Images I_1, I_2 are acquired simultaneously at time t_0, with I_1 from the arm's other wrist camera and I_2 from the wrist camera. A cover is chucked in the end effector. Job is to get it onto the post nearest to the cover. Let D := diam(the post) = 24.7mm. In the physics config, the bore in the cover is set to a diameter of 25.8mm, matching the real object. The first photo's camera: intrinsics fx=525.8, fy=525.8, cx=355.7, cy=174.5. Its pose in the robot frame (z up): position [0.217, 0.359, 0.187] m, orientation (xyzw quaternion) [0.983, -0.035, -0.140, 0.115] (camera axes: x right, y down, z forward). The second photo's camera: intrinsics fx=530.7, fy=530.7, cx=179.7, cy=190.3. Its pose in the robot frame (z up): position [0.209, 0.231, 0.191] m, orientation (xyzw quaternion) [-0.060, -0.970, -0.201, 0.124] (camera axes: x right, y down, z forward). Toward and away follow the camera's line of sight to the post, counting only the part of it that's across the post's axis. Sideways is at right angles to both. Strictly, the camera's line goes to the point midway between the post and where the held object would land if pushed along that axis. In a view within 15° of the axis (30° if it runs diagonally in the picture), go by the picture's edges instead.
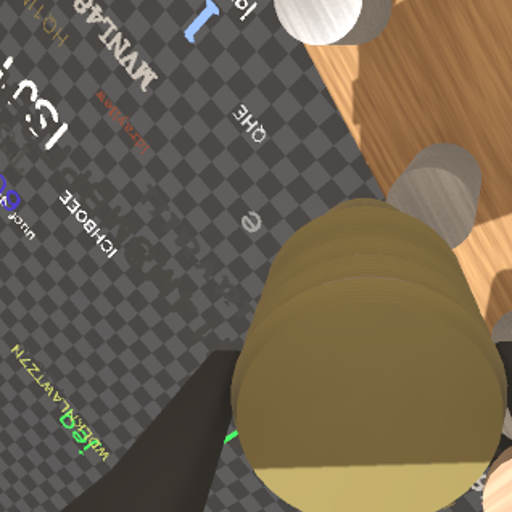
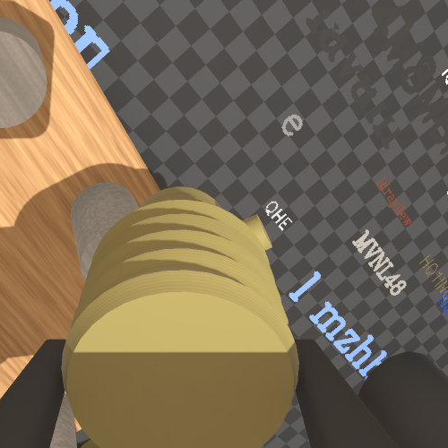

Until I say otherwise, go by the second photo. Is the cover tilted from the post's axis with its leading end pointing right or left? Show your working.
Leading end at (180, 231)
50 mm back along its center line: (180, 331)
If it were straight, that would be at (240, 333)
The difference has a component of 54.7 px left
At about 4.62 px/mm, that's 54.7 / 4.62 = 11.8 mm
Its tail end leans asin(11.8 / 50) = 14° that way, so its leading end points right
So: Right
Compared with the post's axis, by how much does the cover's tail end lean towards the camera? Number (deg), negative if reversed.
7
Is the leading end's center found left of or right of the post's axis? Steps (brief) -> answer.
Leading end at (180, 231), post at (121, 262)
Gap along the axis ≈ 4.0 mm
Pushed straight on, it lands at (176, 226)
Its miss has a component of 65.8 px right
Scale that way ≈ 3.25 px/mm
Offset = 65.8 / 3.25 = 20.2 mm
So: Right
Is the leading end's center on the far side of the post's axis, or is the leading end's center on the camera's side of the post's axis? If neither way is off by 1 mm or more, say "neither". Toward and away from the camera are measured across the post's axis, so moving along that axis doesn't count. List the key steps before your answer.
The second photo: leading end at (180, 231), post at (121, 262)
The first photo: leading end at (363, 247), post at (429, 211)
Let g be the gap along the axis, d the offset away from the second photo's camera, and s the offset to the right in the second photo
s ≈ 20.2 mm
In the second photo it looks -2.8 mm out along the axis: 0.52 g + 0.85 d - 0.1 s = -2.8
In the first photo it looks 16.8 mm out along the axis: 0.33 g - 0.69 d + 0.65 s = 16.8
Solving: g = 4.0 mm, d = -3.4 mm
So: Camera's side
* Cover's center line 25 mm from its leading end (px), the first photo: (365, 290)
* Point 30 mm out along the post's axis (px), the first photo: (410, 252)
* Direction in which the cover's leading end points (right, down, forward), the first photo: [0.00, -0.27, 0.96]
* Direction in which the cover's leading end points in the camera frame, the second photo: [0.00, -0.36, 0.93]
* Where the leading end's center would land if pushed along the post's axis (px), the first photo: (367, 242)
